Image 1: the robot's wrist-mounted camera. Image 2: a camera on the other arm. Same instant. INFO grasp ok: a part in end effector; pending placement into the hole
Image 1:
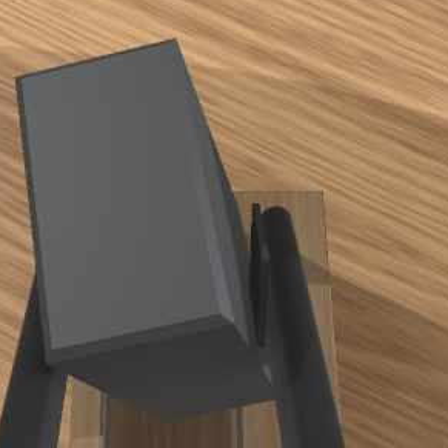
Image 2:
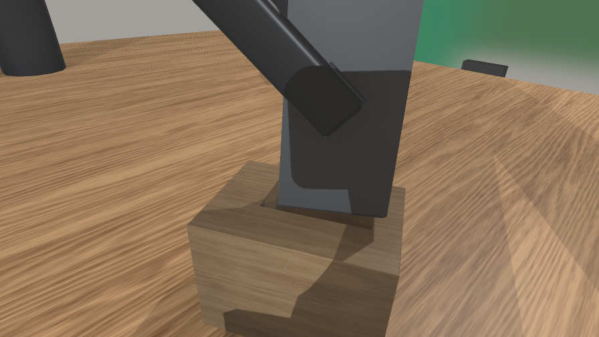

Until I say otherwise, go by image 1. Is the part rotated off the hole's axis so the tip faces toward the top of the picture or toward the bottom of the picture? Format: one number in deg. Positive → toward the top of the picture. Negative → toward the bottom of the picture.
1
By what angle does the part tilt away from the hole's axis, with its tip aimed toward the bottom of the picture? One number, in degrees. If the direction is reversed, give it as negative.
-1
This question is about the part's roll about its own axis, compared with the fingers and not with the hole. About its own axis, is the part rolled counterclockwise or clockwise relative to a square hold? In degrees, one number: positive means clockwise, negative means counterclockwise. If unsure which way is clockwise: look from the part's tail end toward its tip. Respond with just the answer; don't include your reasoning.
-10
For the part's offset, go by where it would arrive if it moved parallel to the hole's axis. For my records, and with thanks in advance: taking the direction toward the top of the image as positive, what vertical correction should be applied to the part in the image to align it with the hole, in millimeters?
-5.2 mm
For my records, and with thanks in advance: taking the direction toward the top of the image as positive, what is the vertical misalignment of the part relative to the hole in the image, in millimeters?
+5.2 mm
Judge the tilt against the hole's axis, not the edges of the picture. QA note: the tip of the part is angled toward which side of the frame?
Right
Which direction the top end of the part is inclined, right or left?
It is inclined to the left.
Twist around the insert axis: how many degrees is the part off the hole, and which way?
10°, counterclockwise
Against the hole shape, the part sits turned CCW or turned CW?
CCW
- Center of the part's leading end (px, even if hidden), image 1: [204, 312]
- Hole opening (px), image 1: [171, 343]
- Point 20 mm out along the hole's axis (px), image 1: [171, 322]
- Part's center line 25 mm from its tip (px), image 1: [184, 284]
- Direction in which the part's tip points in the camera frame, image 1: [0.18, 0.42, 0.89]
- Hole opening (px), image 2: [322, 197]
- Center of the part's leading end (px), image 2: [332, 200]
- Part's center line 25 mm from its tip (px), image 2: [339, 135]
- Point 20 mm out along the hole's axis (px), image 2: [325, 153]
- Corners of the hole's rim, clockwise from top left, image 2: [283, 172], [379, 190], [371, 230], [259, 206]
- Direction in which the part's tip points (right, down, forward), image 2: [-0.07, 0.94, 0.33]
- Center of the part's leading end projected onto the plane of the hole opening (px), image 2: [331, 209]
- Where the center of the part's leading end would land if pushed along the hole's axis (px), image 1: [203, 316]
